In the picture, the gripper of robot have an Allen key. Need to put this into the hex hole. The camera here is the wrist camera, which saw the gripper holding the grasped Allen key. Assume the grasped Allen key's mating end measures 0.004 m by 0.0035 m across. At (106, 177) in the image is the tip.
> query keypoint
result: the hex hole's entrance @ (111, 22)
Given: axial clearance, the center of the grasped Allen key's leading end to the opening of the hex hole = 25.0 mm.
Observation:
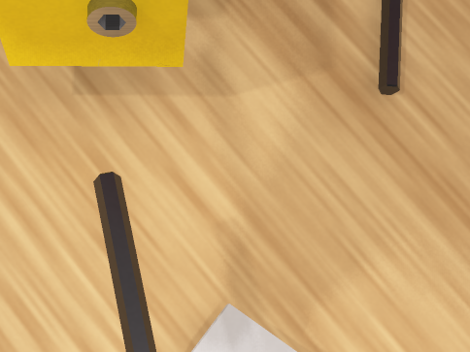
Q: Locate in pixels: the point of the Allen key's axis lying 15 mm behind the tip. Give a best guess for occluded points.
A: (125, 273)

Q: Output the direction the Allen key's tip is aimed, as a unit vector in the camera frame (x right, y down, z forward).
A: [-0.18, -0.95, 0.27]

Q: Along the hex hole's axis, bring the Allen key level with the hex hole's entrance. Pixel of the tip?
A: (111, 22)

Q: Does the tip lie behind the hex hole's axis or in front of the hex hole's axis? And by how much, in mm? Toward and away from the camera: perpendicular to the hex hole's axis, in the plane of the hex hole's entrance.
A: 0 mm

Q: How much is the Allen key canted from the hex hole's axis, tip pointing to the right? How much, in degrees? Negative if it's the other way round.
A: -12

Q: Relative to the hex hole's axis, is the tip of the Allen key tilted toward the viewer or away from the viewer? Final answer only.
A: away

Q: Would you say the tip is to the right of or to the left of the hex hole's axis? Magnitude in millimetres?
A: 0 mm

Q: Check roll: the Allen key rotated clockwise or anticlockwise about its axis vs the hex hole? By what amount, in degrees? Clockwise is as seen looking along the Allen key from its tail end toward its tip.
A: 0°

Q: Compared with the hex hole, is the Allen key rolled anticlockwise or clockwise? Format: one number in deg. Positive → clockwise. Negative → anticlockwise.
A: 0
